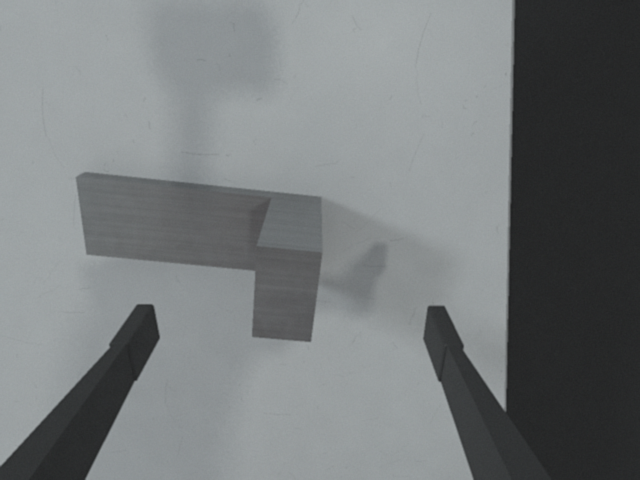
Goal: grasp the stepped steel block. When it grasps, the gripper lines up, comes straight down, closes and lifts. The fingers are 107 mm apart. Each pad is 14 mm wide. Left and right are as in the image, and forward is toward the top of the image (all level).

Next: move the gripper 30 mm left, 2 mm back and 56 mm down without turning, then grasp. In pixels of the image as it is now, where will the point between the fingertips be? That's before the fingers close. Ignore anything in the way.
(241, 261)

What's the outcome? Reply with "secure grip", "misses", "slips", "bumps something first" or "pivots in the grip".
secure grip

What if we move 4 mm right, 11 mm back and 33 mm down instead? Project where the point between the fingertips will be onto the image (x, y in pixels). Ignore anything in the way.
(304, 299)

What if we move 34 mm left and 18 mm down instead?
(216, 298)
